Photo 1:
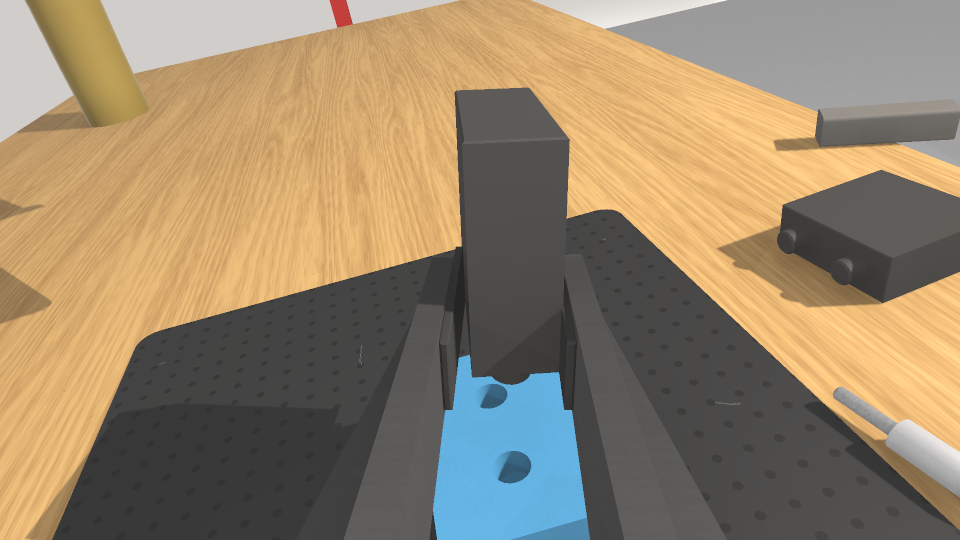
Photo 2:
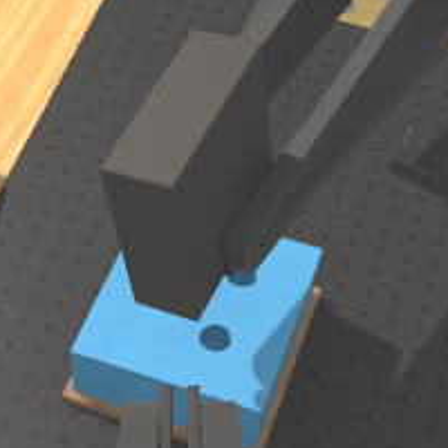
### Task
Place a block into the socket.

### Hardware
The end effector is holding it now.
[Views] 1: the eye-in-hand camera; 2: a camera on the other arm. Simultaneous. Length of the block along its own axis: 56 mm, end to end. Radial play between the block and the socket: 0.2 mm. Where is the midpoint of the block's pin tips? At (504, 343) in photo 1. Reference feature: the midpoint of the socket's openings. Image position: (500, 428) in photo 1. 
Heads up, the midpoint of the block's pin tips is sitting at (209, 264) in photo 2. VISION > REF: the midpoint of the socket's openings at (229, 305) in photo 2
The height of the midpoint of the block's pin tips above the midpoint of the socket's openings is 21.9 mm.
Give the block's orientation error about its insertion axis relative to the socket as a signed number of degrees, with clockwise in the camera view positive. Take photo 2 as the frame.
7°
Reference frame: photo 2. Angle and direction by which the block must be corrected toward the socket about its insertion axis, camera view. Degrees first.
7° counterclockwise
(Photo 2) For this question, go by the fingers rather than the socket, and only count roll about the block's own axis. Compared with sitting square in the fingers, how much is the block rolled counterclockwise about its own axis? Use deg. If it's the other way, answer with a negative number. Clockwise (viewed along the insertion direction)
6
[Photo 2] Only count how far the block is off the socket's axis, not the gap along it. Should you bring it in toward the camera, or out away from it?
Out away from it
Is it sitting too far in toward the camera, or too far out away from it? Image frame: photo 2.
Too far in toward the camera
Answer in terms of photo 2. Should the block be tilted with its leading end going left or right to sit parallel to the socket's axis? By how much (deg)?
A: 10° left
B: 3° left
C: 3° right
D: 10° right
A
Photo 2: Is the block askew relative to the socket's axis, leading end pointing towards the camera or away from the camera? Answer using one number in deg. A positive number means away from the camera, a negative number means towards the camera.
2
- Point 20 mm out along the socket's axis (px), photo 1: (486, 370)
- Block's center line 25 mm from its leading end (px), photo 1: (503, 250)
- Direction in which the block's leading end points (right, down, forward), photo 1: [0.03, 0.89, 0.45]
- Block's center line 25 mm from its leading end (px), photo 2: (198, 200)
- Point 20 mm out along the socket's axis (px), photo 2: (235, 260)
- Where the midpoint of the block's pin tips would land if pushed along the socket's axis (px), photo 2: (203, 313)
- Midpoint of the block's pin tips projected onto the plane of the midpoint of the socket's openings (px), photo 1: (517, 407)
